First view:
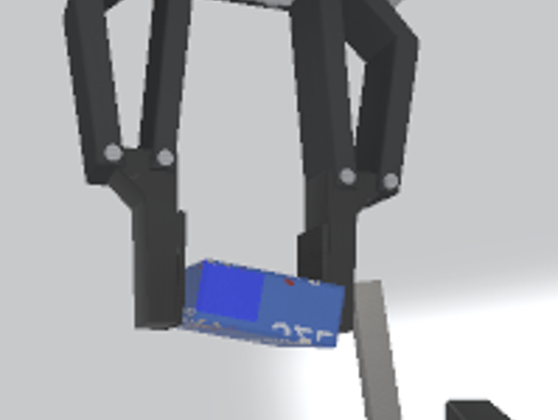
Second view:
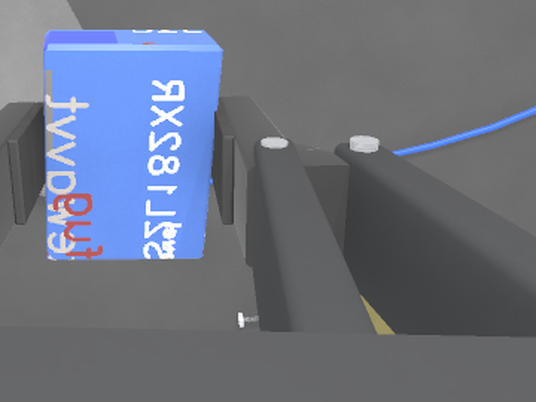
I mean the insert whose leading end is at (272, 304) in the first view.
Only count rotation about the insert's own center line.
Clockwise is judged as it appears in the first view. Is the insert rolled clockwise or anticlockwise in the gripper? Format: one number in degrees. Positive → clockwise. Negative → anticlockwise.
8.1

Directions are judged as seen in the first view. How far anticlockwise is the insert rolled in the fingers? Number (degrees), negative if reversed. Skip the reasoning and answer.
-8.1

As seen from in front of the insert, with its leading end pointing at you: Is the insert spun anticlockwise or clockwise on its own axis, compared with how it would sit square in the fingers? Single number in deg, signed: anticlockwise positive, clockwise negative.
-8.1

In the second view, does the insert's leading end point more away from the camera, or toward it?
Away
